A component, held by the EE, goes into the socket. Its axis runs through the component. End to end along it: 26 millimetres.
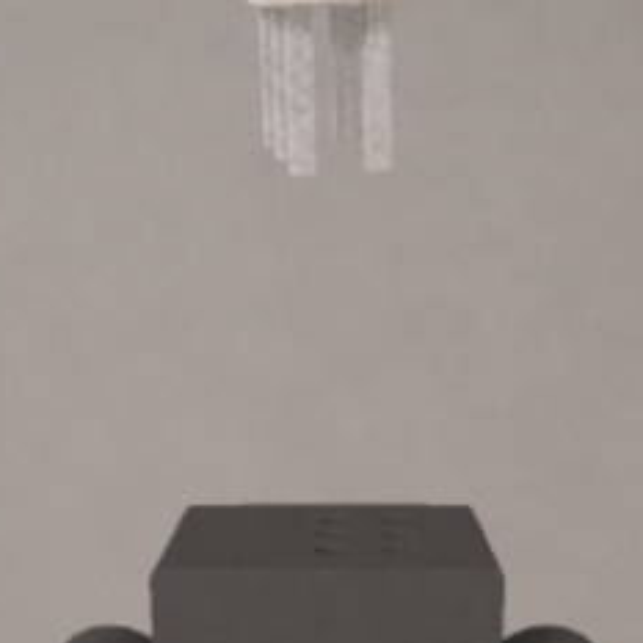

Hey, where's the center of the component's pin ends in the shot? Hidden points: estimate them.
(324, 155)
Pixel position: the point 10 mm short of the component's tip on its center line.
(321, 16)
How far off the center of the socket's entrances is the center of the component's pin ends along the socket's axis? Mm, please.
29 mm
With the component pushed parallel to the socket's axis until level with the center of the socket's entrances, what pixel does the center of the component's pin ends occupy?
(325, 554)
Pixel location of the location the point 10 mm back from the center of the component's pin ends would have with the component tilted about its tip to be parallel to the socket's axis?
(324, 17)
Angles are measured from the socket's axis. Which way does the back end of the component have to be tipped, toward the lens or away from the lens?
Away from the lens
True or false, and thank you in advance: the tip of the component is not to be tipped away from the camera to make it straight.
True
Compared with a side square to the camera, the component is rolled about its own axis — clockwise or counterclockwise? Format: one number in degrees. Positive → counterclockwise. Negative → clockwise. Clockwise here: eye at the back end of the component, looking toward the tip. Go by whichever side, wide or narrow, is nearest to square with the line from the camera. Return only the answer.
11.4
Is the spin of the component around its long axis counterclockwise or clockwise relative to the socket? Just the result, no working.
counterclockwise
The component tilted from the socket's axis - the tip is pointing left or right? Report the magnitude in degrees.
1.2° right
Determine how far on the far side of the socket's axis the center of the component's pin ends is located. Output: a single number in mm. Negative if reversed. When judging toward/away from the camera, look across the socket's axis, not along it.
-7
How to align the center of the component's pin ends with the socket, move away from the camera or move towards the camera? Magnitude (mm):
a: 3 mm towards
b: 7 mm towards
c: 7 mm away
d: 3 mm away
c
